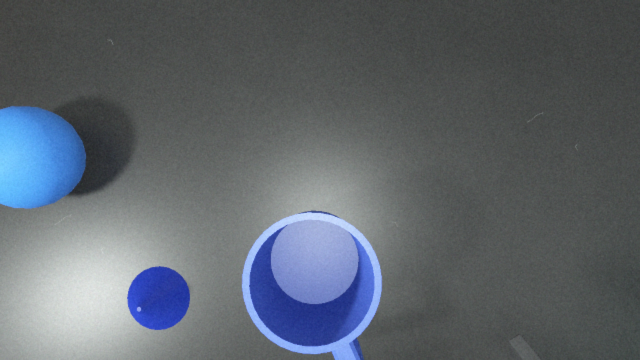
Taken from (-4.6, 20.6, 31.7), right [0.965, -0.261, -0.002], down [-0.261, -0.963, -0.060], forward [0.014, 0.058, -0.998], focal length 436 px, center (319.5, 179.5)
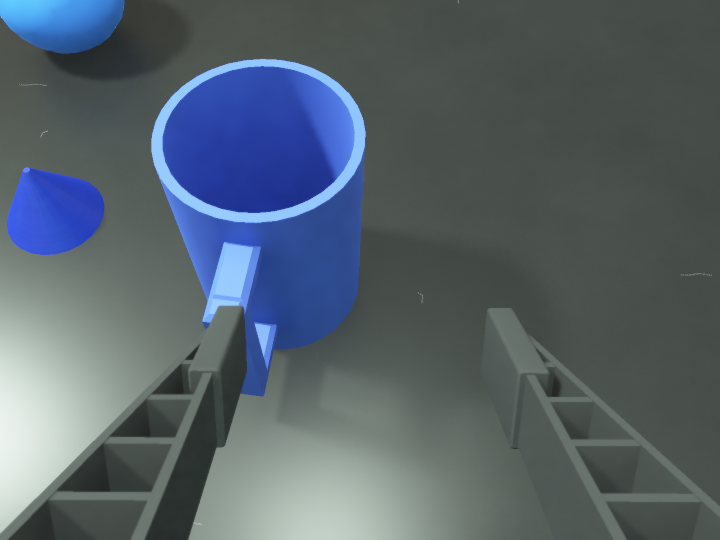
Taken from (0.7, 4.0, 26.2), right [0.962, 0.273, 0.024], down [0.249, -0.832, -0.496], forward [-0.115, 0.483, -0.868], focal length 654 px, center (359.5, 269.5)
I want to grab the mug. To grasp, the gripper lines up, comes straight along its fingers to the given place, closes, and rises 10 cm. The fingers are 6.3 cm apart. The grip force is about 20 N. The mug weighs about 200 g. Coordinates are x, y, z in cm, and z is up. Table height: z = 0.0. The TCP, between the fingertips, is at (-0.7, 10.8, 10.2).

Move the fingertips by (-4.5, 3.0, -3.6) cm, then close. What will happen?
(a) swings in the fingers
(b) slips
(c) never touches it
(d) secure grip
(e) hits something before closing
d

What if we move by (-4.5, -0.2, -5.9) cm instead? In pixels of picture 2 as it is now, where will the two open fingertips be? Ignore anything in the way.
(143, 377) and (323, 379)

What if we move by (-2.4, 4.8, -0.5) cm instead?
(230, 188) and (432, 191)

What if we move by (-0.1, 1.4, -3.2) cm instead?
(270, 339) and (468, 340)

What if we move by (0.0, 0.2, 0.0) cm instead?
(248, 332) and (485, 334)

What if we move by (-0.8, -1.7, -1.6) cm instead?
(203, 409) and (432, 411)

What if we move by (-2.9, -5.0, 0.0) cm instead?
(50, 496) and (322, 497)

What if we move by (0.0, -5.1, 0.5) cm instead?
(159, 537) and (445, 537)

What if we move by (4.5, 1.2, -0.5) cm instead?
(419, 349) and (648, 351)
